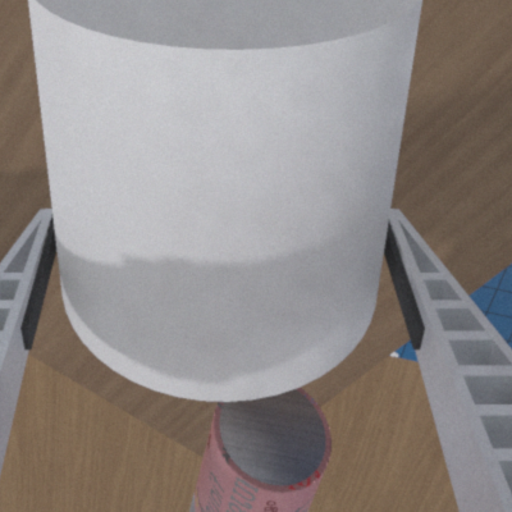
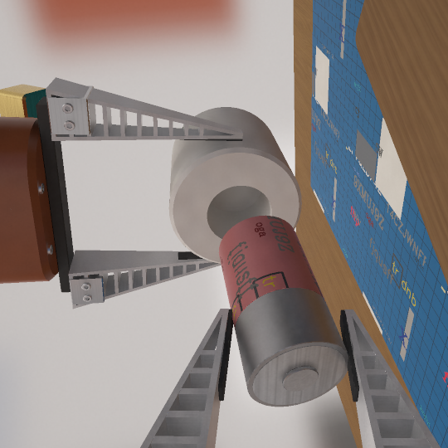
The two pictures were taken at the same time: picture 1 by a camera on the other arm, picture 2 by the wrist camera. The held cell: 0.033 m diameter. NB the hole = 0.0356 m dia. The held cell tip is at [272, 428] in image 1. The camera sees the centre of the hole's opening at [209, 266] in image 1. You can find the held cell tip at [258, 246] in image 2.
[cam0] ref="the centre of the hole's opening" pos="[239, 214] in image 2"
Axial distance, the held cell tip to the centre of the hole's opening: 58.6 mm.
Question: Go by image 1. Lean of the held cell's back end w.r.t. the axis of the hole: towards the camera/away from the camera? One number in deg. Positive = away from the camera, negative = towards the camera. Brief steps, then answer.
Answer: Tip at [272, 428]
30 mm back along its center line: [253, 487]
If it were straight, that would be at [267, 496]
The difference has a component of 6.7 px away from the camera
At about 3.4 px/mm, that's 6.7 / 3.4 = 2.0 mm
Its back end leans asin(2.0 / 30) = 4° that way, so its tip points towards the camera
Answer: 4
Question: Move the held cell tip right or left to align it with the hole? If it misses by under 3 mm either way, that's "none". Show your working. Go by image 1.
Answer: Tip at [272, 428], hole at [209, 266]
Gap along the axis ≈ 58.6 mm
Pushed straight in, it lands at [284, 266]
Its miss has a component of 74.8 px right
Scale that way ≈ 4.21 px/mm
Offset = 74.8 / 4.21 = 17.8 mm
Answer: Left
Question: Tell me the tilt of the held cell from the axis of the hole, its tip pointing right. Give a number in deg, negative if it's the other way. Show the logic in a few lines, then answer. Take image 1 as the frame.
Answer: Tip at [272, 428]
30 mm back along its center line: [253, 487]
If it were straight, that would be at [267, 496]
The difference has a component of 14.7 px left
At about 3.4 px/mm, that's 14.7 / 3.4 = 4.3 mm
Its back end leans asin(4.3 / 30) = 8° that way, so its tip points right
Answer: 8
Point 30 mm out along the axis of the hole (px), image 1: [208, 355]
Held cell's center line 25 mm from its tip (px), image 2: [272, 291]
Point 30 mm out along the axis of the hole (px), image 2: [246, 245]
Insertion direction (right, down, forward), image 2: [-0.18, -0.46, 0.87]
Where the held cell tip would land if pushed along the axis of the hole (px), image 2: [241, 185]
